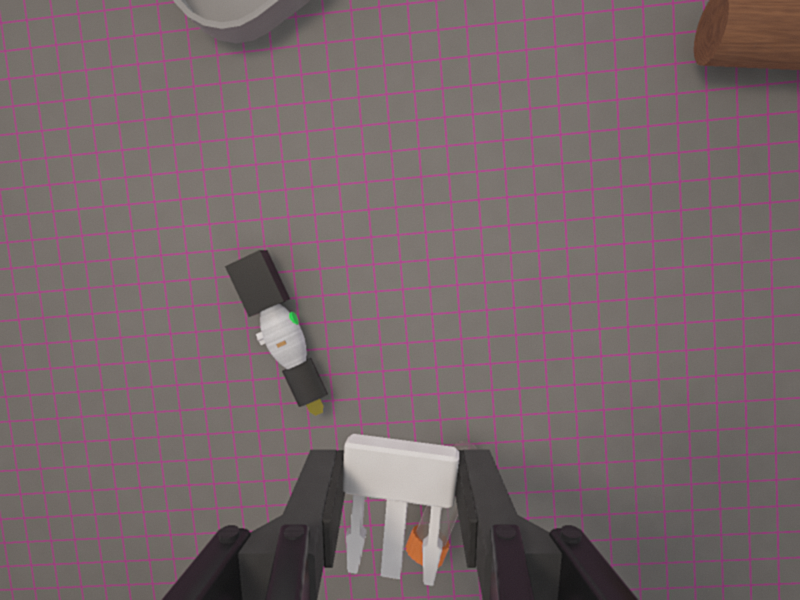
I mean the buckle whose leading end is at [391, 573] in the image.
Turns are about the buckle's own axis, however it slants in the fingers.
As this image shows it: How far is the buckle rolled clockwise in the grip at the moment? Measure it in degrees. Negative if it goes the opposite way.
+7
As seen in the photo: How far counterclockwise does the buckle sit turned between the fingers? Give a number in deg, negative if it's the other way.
-7
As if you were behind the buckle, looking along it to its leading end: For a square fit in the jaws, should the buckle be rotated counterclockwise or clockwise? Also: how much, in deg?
Counterclockwise, 7°
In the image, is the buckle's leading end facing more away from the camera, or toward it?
Away
